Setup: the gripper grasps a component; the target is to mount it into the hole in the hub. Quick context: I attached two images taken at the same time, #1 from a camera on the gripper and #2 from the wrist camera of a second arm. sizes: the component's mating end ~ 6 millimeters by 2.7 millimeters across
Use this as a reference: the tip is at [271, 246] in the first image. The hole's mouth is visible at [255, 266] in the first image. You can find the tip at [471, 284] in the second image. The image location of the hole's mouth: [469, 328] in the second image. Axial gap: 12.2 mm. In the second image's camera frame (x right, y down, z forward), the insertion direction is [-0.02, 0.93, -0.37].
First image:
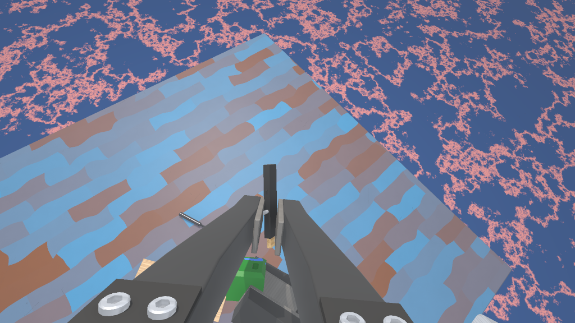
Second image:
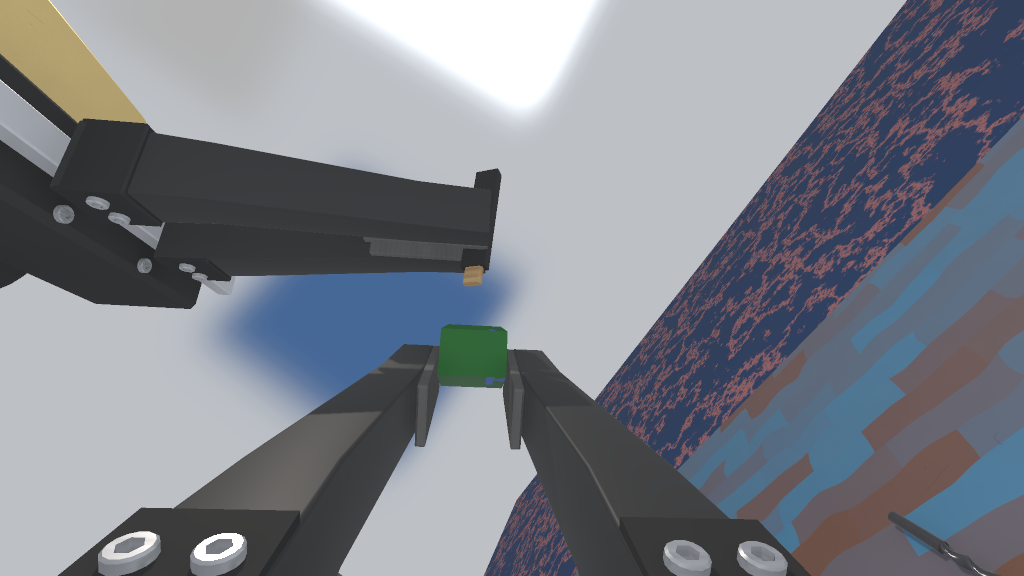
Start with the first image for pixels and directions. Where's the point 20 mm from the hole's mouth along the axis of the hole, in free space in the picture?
[259, 231]

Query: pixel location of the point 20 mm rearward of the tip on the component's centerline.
[270, 210]

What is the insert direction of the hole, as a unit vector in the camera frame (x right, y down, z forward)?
[-0.11, 0.99, 0.11]

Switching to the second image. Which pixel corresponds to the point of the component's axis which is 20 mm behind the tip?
[480, 231]

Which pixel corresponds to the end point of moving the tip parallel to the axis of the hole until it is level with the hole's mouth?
[469, 321]

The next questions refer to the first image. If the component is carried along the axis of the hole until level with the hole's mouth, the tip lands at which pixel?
[268, 267]

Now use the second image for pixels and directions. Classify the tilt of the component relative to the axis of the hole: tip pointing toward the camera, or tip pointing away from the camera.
Toward

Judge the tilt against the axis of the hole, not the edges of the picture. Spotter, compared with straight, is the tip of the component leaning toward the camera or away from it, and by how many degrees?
Toward the camera, 7.0°

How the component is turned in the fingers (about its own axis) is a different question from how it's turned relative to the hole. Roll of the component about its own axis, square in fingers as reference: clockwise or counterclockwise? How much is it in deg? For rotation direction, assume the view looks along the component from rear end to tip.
25.8° clockwise

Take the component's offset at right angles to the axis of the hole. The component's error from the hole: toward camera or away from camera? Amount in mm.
Toward camera, 7 mm.

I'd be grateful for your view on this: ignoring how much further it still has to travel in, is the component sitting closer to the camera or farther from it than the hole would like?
closer

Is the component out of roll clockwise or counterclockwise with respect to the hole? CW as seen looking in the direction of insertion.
Clockwise

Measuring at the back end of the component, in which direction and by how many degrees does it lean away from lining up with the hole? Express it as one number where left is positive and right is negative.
-4.7°

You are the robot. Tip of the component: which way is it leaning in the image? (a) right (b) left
b

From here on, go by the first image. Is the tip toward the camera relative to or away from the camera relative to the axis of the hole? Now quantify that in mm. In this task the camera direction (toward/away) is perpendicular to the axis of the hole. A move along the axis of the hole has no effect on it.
0 mm

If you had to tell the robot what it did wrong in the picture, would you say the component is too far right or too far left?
I'd say it's too far right.
